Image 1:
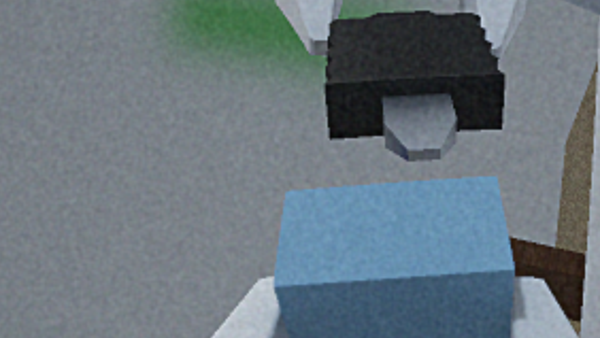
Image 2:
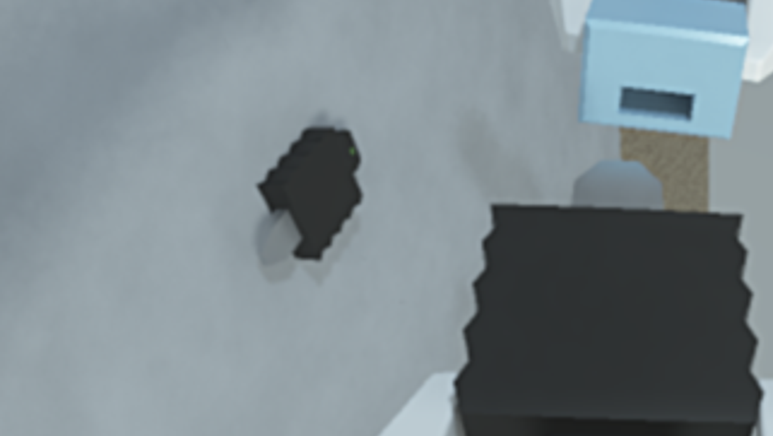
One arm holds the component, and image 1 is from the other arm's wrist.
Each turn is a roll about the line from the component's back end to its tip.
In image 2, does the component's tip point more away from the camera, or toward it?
away
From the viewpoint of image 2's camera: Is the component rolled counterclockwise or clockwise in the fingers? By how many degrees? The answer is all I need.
5 degrees clockwise
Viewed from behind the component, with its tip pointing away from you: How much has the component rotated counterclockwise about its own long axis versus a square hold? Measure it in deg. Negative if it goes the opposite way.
-5
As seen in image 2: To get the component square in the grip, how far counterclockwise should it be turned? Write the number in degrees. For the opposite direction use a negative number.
5
